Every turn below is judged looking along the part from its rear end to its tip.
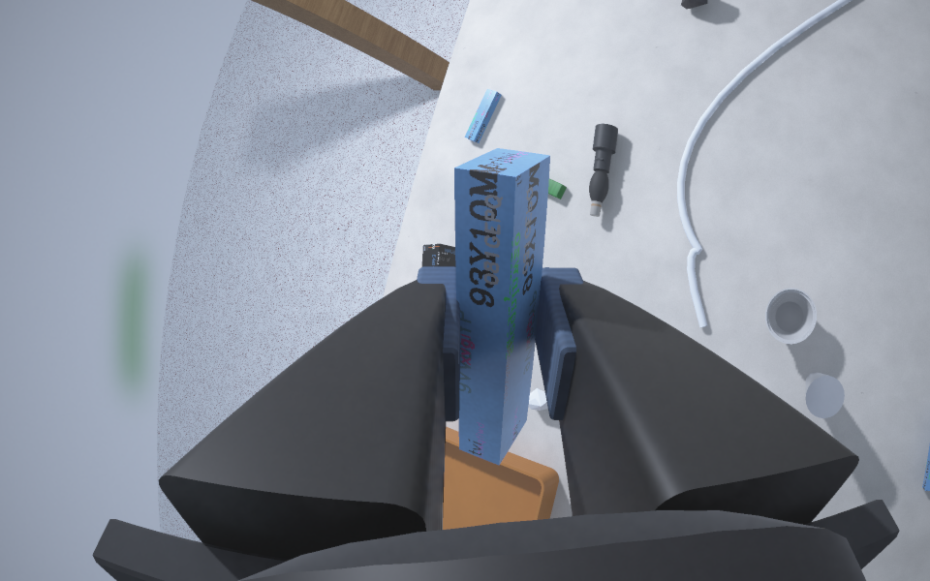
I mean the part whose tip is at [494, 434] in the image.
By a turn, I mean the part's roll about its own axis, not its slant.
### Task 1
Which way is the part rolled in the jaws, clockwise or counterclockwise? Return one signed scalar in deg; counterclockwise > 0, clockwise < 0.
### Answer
-28
